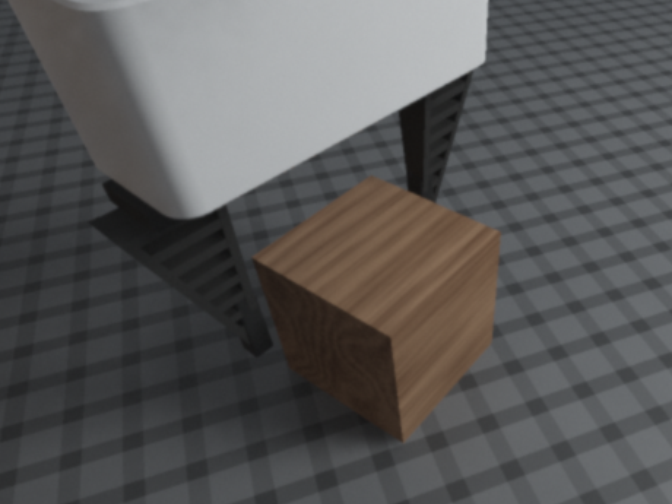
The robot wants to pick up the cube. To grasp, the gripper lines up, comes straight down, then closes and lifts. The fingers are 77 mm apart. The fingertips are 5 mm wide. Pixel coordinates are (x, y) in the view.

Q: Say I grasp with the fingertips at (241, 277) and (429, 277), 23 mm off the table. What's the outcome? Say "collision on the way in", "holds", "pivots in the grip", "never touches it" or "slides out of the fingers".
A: collision on the way in
